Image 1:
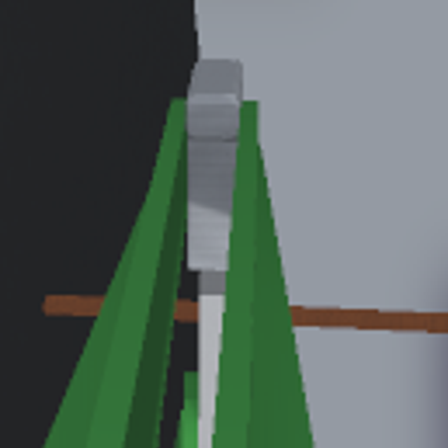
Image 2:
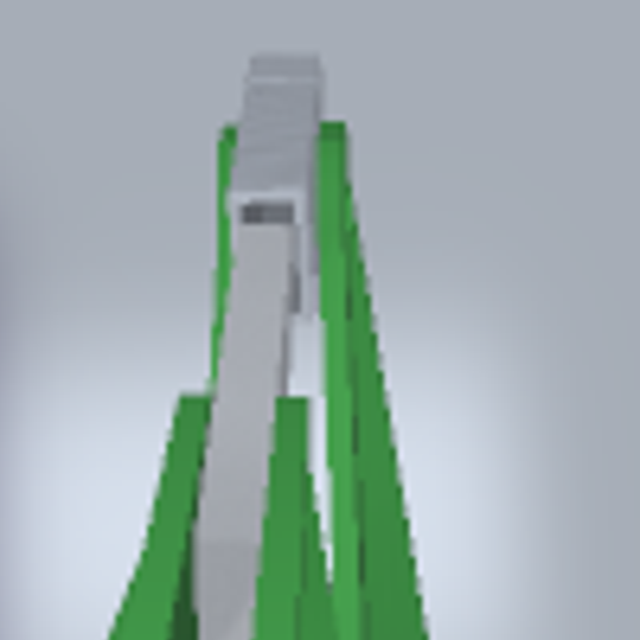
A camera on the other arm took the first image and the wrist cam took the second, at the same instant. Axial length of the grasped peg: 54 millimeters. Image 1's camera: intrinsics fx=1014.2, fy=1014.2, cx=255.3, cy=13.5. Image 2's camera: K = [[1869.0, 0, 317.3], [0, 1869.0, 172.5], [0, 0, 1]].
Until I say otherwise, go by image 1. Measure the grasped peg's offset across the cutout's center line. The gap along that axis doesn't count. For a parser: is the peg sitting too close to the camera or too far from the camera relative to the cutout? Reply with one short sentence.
It is too far from the camera.
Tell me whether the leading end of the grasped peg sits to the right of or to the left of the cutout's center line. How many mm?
0.1 mm right
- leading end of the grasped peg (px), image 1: (216, 270)
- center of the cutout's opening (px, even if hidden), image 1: (215, 243)
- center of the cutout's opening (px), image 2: (271, 259)
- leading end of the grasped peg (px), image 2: (265, 283)
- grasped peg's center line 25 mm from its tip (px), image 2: (250, 415)
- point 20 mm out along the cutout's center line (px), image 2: (258, 359)
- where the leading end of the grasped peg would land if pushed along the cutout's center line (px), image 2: (270, 248)
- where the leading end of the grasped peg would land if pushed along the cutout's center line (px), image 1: (216, 238)
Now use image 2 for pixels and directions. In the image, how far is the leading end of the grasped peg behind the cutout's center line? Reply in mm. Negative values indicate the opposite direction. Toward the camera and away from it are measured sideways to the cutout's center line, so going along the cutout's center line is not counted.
-1.7
